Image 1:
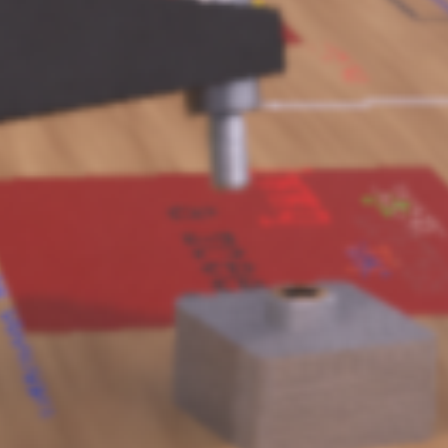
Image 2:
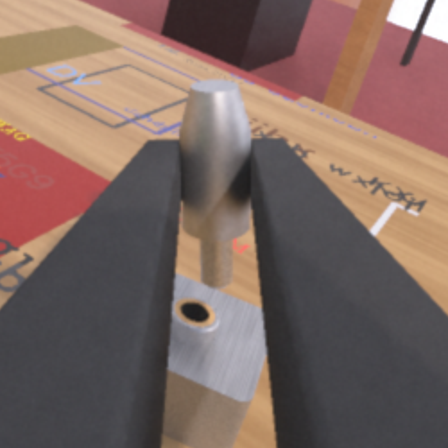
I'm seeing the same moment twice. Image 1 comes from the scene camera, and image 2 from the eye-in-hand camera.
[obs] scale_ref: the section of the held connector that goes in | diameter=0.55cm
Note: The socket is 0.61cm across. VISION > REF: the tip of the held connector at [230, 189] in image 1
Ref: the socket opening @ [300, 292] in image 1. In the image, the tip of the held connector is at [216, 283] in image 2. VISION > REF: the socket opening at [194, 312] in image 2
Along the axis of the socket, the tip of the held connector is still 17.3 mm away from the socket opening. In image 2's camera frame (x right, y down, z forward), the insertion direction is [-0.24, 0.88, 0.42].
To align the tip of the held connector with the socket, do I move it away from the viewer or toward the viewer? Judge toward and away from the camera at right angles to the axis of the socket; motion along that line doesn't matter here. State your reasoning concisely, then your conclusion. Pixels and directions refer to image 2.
Image 2: tip at [216, 283], socket at [194, 312]
Image 1: tip at [230, 189], socket at [300, 292]
Let g be the gap along the axis, d the offset away from image 2's camera, and s the offset to the right in image 2
s ≈ 2.1 mm
In image 2 it looks 5.7 mm out along the axis: 0.79 g + 0.61 d - 0.01 s = 5.7
In image 1 it looks -10.4 mm across the axis (right is positive): 0.87 d + 0.49 s = -10.4
Solving: g = 17.4 mm, d = -13.1 mm
Answer: away
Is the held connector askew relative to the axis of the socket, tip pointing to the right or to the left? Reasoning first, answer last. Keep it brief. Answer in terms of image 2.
Tip at [216, 283]
30 mm back along its center line: [214, 114]
If it were straight, that would be at [270, 126]
The difference has a component of 56.6 px to the left
At about 6.57 px/mm, that's 56.6 / 6.57 = 8.6 mm
Its upper end leans asin(8.6 / 30) = 17° that way, so its tip points to the right
Answer: right
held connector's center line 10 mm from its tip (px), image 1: [224, 120]
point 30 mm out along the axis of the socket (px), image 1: [305, 92]
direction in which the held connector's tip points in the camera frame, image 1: [0.11, 0.99, -0.13]
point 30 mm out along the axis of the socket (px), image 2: [237, 183]
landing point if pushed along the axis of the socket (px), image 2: [190, 358]
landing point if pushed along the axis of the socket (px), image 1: [227, 307]
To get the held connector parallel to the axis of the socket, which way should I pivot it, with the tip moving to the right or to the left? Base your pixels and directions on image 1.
left
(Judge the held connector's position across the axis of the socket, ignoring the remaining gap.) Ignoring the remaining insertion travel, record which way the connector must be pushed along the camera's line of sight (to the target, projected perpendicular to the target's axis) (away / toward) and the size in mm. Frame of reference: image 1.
Away, 8.1 mm
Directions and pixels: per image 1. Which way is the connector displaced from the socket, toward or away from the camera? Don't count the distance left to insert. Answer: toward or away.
toward
